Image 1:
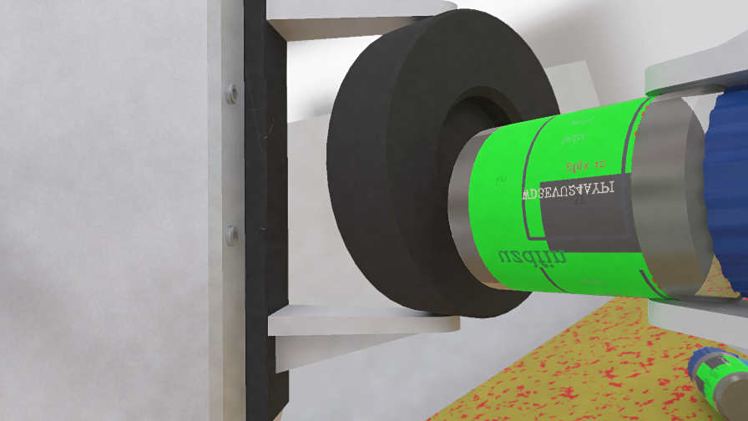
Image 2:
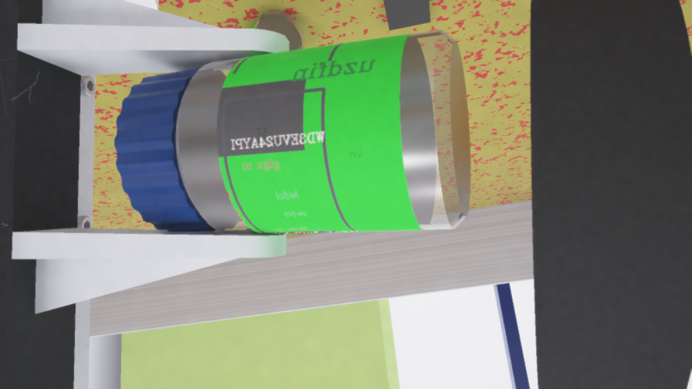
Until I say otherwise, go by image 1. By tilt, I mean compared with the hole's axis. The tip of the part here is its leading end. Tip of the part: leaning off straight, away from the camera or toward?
Away
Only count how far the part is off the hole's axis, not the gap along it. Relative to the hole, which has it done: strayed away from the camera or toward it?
toward
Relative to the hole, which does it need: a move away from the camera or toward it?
away
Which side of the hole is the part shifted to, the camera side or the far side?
The camera side, 16 mm.
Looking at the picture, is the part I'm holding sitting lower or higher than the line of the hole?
lower
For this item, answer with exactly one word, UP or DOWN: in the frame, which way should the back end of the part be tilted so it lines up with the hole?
DOWN
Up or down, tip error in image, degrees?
Down 2°
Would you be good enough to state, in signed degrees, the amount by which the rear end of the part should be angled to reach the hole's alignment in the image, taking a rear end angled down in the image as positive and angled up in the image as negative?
+2°
